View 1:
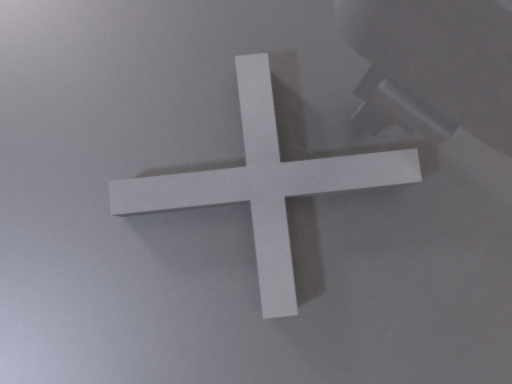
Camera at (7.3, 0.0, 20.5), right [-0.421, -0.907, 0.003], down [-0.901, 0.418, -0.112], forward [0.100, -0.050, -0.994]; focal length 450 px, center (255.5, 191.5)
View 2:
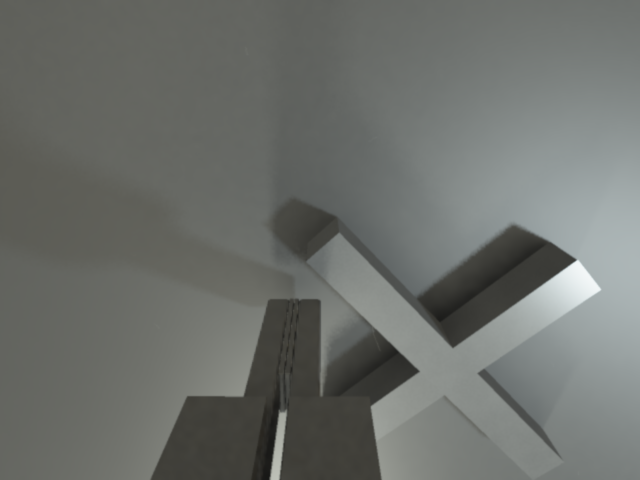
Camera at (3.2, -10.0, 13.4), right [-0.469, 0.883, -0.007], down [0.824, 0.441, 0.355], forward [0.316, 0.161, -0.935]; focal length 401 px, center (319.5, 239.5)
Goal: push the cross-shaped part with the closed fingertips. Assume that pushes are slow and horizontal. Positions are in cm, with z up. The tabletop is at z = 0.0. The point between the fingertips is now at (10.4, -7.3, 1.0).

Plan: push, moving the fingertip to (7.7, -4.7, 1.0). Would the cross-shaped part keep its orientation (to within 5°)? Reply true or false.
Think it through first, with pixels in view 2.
The push goes from (294, 314) to (397, 286).
In view 2, it goes mostly right.
The center of mass is at (442, 357).
The push's line passes above the center of mass.
Pushing right, above the center of mass, turns it clockwise.
Answer: false
